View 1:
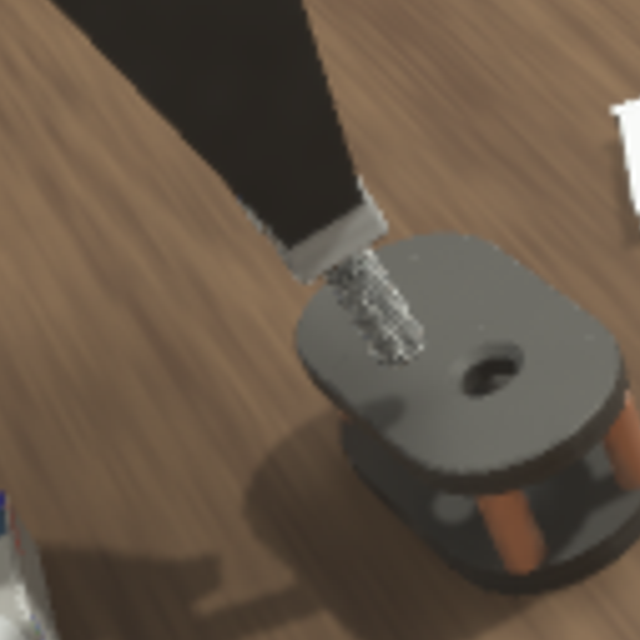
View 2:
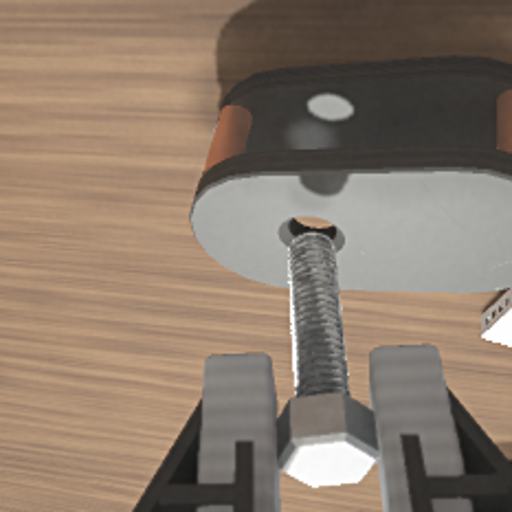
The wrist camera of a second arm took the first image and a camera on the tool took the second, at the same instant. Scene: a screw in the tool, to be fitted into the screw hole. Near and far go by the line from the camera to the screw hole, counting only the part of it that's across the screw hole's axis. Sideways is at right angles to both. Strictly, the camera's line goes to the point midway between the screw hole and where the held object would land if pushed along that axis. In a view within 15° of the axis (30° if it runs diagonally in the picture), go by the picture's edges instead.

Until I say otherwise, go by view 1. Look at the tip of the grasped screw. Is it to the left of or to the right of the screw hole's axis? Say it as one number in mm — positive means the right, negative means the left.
-7
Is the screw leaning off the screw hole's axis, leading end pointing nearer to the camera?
Yes
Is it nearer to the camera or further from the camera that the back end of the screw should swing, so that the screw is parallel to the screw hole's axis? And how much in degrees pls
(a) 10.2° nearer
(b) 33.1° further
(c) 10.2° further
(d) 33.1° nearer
a
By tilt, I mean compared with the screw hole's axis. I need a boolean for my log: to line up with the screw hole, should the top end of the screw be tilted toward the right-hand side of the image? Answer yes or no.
yes
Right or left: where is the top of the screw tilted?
left
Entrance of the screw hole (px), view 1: (485, 369)
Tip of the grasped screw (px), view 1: (404, 353)
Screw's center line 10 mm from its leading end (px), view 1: (362, 286)
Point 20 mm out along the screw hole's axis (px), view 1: (431, 240)
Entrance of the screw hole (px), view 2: (311, 236)
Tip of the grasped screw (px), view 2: (311, 246)
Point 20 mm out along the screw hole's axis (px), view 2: (289, 368)
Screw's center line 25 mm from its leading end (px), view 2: (325, 430)
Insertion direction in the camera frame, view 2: [0.20, -0.72, 0.66]
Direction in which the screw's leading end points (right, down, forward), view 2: [0.03, -0.65, 0.76]
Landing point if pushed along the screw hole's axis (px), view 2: (318, 204)
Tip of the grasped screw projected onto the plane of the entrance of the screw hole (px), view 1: (423, 395)
